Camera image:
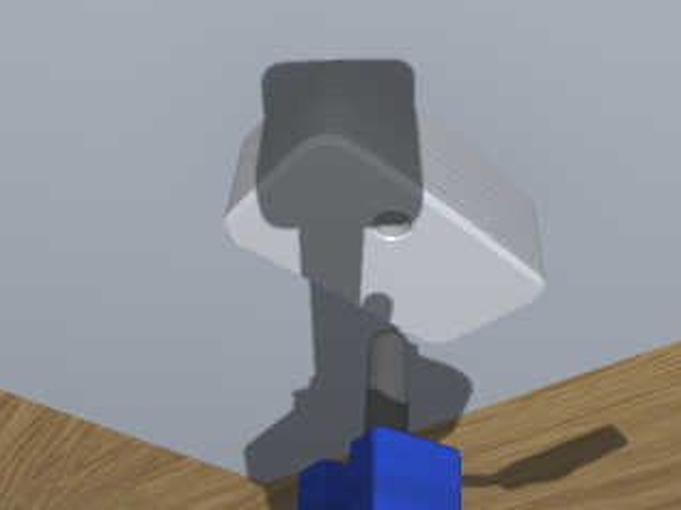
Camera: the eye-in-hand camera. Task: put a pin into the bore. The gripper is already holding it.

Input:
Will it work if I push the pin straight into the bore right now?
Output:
Yes. It's lined up and straight, so guide it straight in.
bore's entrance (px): [391, 226]
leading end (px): [389, 332]
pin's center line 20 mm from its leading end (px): [386, 422]
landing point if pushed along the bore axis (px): [392, 226]
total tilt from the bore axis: 0 degrees
